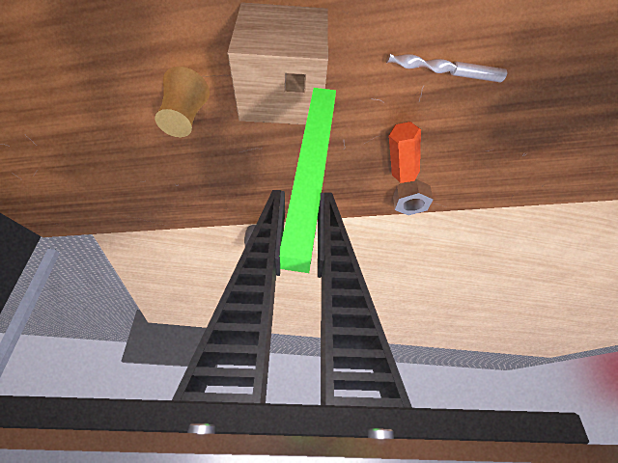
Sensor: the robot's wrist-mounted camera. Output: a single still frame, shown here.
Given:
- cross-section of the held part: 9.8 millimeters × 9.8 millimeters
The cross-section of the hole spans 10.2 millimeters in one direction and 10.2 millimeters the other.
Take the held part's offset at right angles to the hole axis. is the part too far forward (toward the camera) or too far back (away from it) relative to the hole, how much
too far forward, 12 mm
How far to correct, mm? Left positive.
14 mm
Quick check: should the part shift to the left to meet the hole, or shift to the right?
It should shift to the left.
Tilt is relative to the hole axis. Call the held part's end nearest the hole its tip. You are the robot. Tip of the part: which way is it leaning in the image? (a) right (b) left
a
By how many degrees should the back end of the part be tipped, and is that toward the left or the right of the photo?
6.4°, toward the right.
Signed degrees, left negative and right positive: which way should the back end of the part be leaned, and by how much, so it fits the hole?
+6.4°
